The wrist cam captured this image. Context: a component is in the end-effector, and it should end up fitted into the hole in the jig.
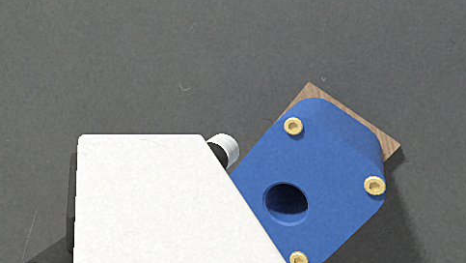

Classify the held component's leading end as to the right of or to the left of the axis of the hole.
Left
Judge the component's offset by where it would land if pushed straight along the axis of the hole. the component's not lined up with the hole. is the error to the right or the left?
to the left
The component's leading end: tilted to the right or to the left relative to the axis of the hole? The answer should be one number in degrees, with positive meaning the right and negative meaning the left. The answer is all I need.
6
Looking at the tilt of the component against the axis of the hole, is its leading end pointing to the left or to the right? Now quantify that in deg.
Right, 6°
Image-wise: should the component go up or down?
Down
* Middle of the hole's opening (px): (285, 203)
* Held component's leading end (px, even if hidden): (225, 148)
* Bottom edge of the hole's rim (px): (284, 223)
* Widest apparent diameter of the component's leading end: 25 px
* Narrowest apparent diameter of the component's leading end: 21 px
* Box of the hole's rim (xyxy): [264, 184, 307, 223]
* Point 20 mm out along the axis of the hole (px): (275, 223)
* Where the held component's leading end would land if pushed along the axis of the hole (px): (257, 122)
